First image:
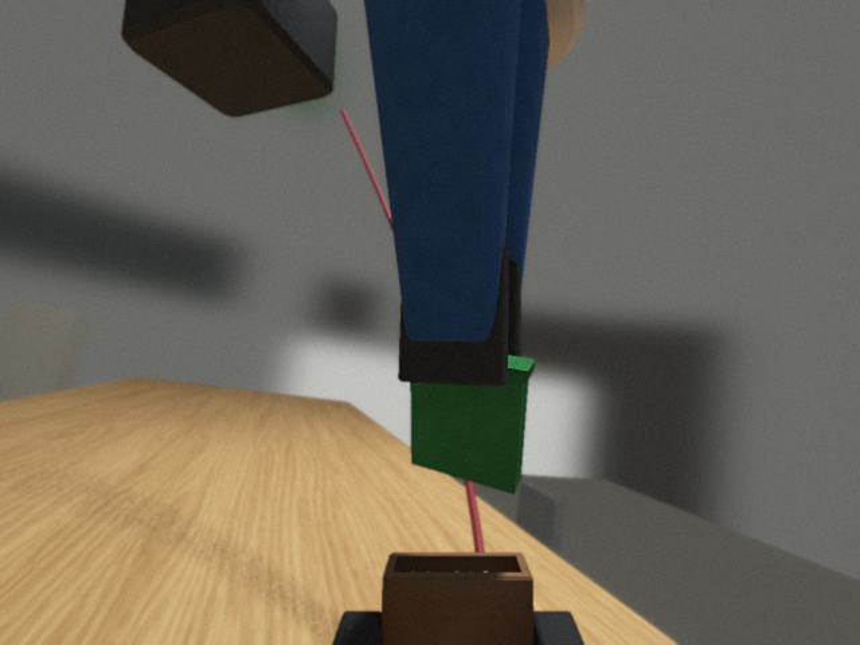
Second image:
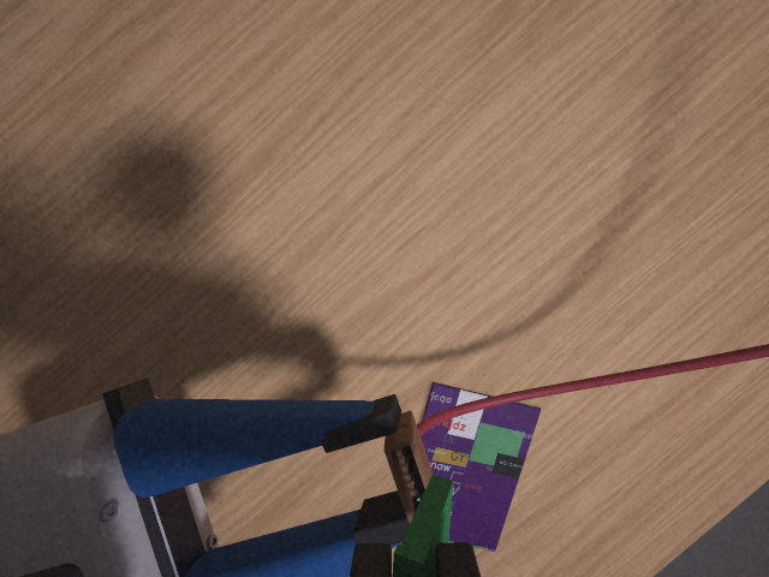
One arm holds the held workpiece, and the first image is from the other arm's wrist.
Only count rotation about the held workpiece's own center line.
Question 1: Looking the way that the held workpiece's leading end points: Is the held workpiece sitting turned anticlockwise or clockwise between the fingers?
Clockwise
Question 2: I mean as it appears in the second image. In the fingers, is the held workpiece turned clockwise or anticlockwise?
Clockwise
